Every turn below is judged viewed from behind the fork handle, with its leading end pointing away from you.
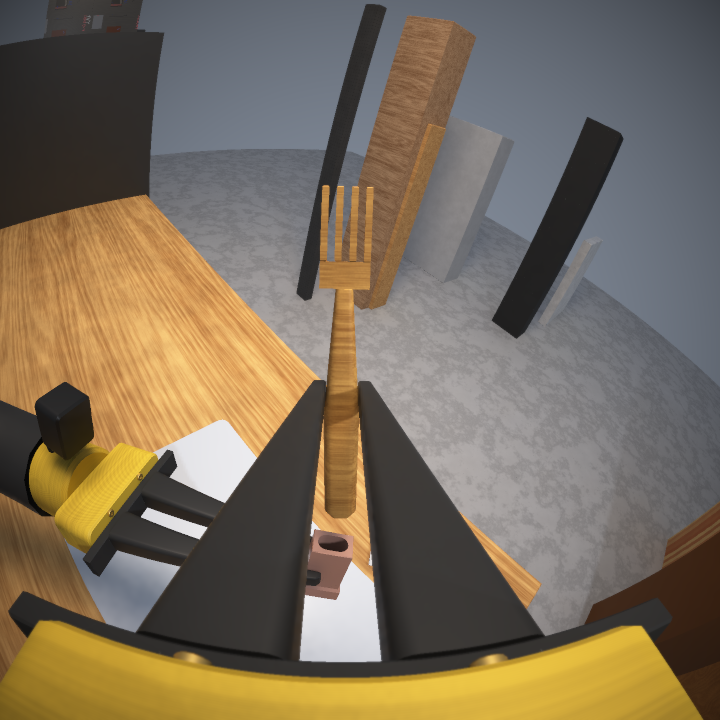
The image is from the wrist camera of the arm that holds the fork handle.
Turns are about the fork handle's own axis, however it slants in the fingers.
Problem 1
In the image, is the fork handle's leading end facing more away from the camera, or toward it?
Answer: Away

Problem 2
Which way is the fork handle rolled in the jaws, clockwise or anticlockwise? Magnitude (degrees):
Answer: 0 deg
